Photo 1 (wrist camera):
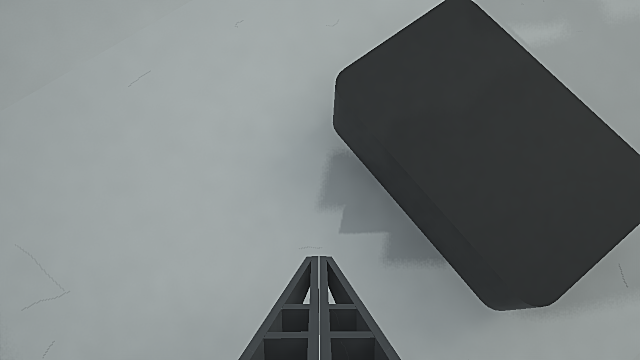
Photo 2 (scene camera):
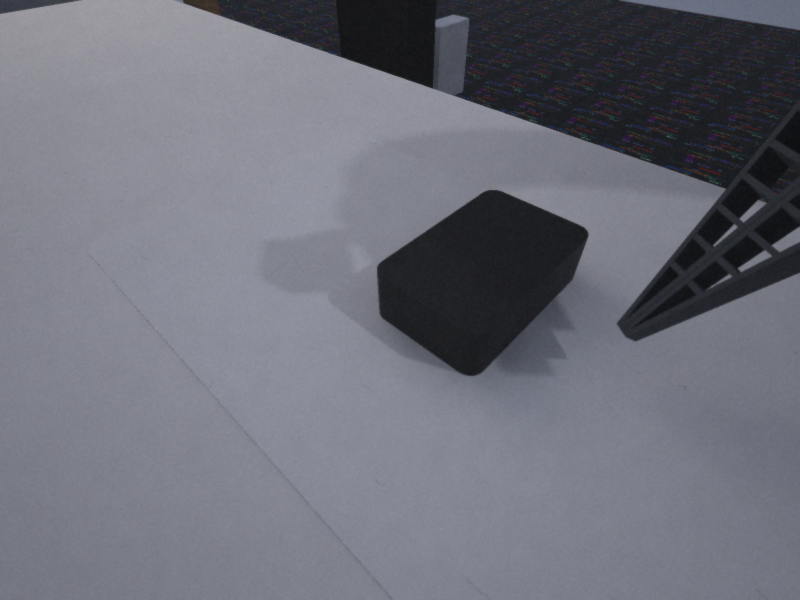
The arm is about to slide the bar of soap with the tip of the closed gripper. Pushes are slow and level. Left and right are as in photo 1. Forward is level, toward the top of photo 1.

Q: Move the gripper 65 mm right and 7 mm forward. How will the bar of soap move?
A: It slides, and turns counterclockwise by about 20° (seen from above).

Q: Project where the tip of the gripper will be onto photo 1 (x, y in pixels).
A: (544, 244)

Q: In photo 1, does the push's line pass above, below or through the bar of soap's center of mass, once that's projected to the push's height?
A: Below it

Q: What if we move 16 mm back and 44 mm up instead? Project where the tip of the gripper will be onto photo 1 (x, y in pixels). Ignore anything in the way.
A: (318, 324)
